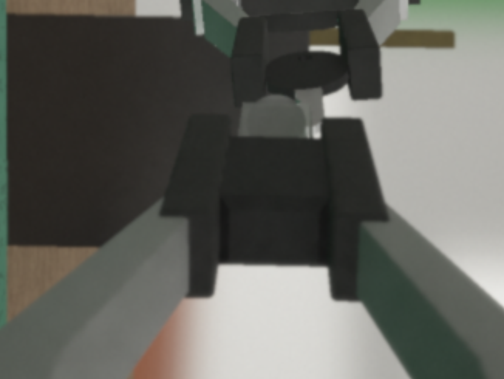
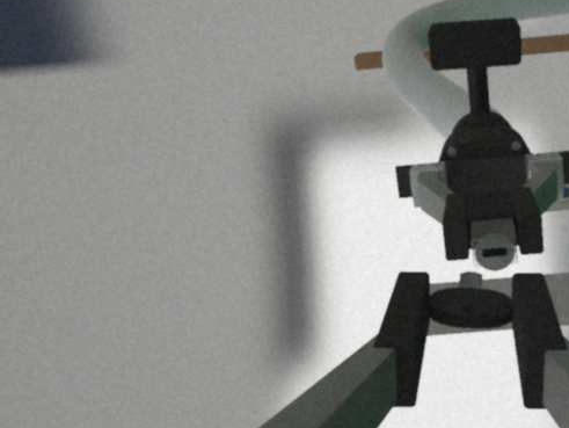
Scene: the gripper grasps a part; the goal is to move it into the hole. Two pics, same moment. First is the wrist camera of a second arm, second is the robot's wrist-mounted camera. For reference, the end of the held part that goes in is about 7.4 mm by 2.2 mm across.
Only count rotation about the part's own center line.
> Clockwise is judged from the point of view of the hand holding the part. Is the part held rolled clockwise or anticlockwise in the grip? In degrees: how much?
2 deg clockwise
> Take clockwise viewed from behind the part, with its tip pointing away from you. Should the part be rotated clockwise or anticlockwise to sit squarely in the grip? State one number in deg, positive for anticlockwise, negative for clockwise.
2
